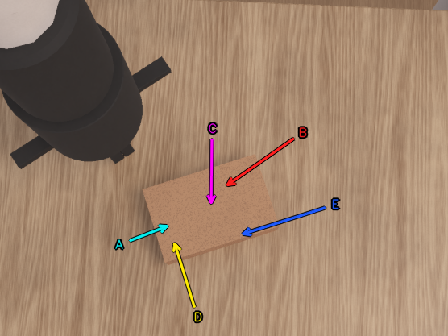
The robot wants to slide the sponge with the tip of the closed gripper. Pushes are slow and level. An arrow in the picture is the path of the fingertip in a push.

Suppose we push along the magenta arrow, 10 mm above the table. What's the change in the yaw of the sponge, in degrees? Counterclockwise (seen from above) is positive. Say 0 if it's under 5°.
0
